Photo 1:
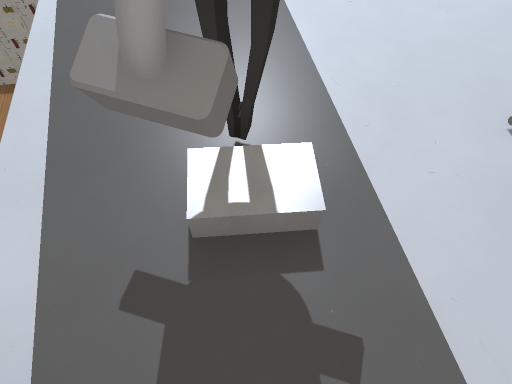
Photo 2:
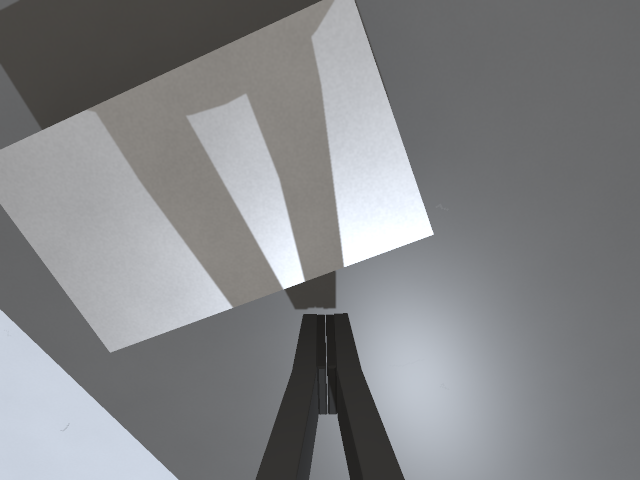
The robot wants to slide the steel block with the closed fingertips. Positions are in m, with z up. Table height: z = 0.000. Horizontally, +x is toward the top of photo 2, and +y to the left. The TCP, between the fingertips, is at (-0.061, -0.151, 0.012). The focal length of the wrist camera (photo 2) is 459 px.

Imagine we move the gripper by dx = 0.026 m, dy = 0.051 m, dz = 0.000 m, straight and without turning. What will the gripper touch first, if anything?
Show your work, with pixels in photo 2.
Path of the gripper's tip: (325, 336) to (146, 258)
Height above the table: 0.012 m to 0.012 m
After 0.025 m, a finger hits the steel block at (207, 316).
Answer: The steel block
